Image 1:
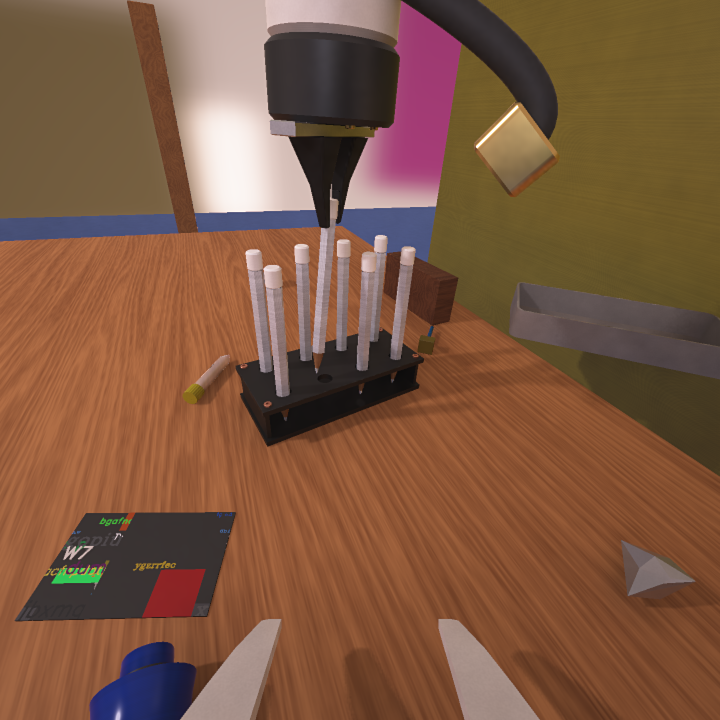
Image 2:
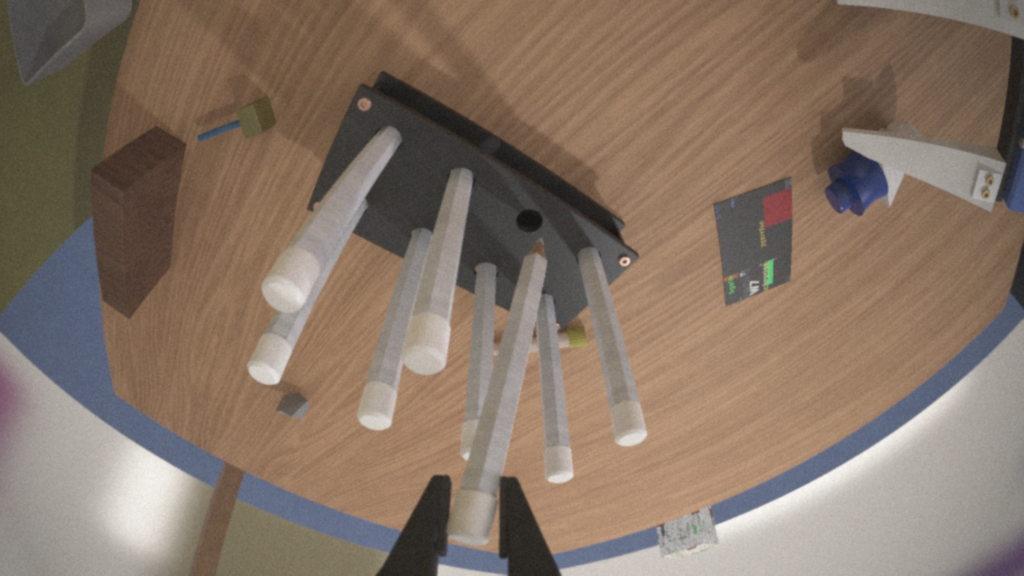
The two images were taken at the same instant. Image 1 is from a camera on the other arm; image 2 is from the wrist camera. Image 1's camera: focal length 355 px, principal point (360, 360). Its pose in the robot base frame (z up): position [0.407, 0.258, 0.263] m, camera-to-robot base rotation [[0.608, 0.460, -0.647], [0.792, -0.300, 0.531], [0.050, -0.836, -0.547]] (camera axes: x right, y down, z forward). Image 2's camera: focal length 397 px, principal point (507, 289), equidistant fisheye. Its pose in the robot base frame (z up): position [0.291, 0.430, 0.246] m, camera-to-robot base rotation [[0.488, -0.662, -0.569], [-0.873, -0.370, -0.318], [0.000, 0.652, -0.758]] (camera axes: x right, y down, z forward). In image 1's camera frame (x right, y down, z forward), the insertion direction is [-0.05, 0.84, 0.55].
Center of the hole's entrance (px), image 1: (325, 378)
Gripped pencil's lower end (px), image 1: (316, 373)
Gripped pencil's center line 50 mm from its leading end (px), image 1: (321, 309)
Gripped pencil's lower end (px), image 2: (541, 238)
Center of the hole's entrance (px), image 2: (529, 221)
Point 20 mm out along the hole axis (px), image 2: (531, 247)
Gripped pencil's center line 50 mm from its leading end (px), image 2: (521, 321)
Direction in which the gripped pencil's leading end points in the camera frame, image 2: [0.19, -0.65, 0.74]
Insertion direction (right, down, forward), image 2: [0.00, -0.65, 0.76]
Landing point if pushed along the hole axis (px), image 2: (540, 230)
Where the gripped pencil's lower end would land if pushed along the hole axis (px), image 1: (316, 380)
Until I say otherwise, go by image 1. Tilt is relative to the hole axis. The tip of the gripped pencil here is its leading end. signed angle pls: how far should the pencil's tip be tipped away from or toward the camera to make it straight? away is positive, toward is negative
+10°
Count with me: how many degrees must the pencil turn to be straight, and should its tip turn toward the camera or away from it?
10 degrees, away from the camera.
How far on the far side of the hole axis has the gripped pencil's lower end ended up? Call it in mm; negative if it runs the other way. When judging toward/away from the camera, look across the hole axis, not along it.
-2.0
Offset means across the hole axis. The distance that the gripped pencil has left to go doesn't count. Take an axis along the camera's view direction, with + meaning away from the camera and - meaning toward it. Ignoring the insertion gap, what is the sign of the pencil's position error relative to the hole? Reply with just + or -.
-
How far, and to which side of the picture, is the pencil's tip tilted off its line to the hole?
5° to the left
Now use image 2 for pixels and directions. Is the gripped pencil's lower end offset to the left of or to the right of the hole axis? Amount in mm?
Right, 4.2 mm
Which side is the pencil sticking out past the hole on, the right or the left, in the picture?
right
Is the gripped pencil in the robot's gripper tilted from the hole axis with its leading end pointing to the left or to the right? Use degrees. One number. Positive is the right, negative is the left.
11
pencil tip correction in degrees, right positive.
-11
